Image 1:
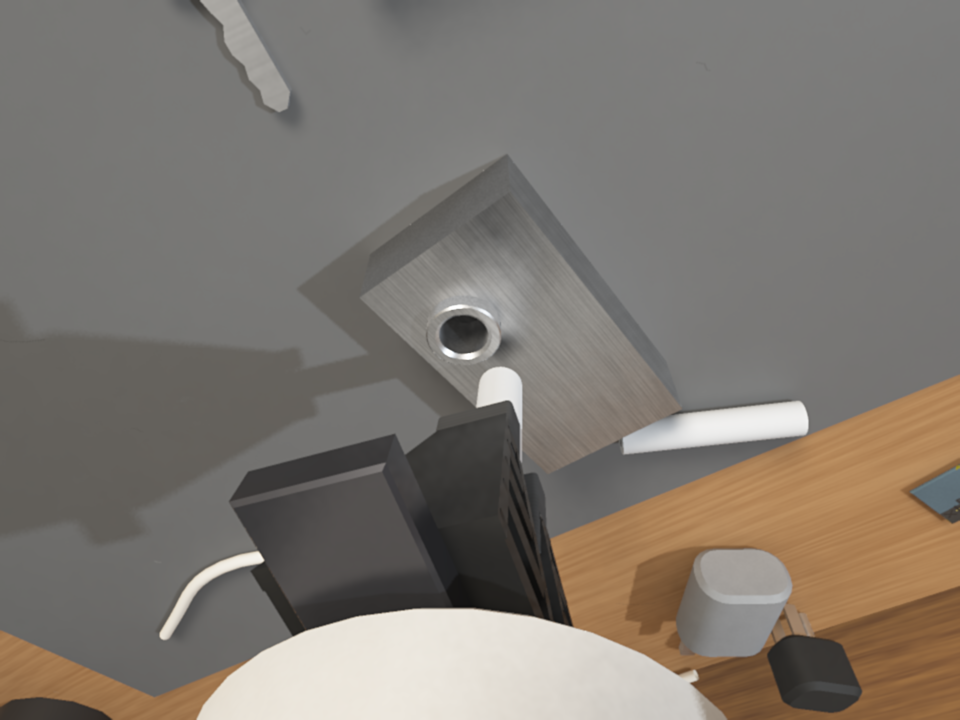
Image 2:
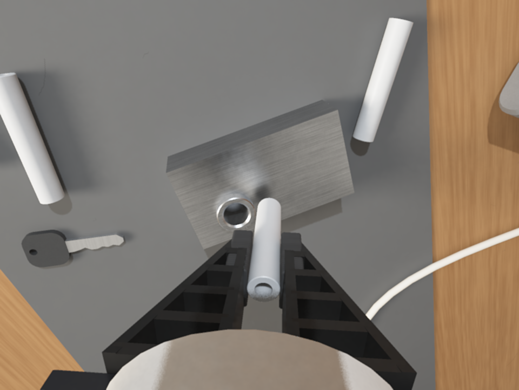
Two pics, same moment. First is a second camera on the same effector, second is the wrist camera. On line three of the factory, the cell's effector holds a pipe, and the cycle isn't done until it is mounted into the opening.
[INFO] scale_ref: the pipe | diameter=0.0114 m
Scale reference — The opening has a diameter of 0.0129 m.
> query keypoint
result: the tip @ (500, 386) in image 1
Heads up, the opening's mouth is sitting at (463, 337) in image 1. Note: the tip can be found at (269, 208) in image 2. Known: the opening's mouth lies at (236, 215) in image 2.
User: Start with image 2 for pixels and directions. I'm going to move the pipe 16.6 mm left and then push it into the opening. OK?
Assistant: No. Tilt the pipe's rear end 13.1° right and 5.3° away from the camera, pivoting on its tip. Then make that move, and push it straight in.
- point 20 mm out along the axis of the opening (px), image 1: (462, 389)
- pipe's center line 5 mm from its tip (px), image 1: (499, 395)
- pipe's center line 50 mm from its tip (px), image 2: (264, 272)
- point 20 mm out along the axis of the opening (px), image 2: (242, 237)
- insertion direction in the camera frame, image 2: [-0.18, -0.45, 0.87]
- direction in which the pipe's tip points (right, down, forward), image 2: [0.06, -0.44, 0.90]
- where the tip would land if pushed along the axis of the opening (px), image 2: (267, 204)
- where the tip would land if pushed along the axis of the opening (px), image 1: (500, 376)
